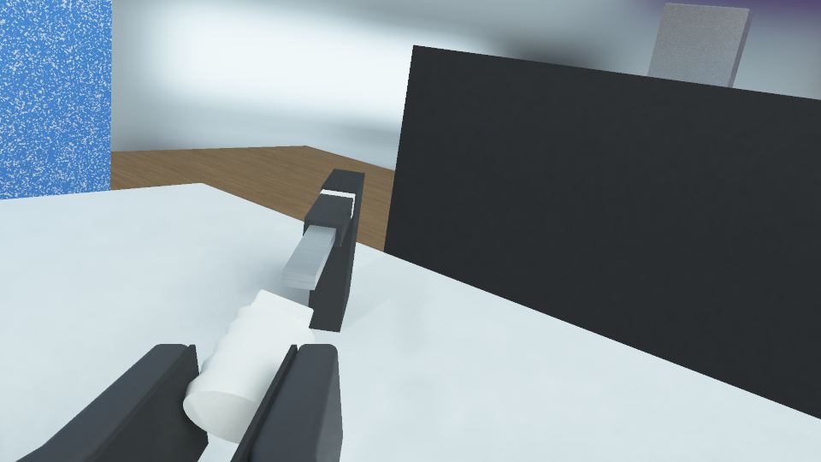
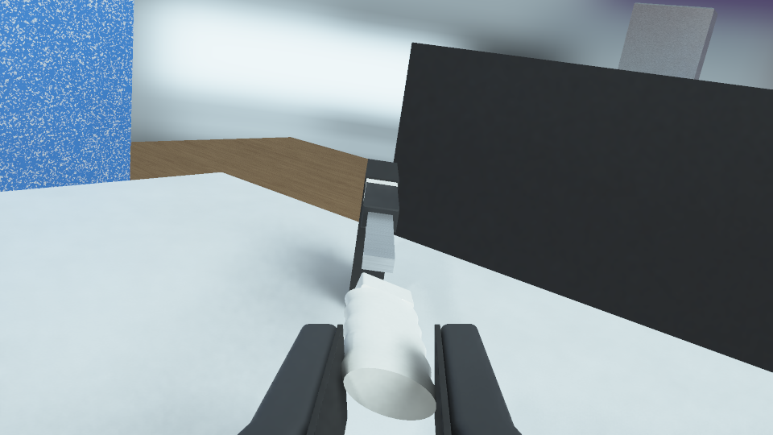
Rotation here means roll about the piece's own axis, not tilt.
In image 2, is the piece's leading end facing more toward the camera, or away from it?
away
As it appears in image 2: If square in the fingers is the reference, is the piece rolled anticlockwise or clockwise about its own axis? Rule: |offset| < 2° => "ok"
clockwise
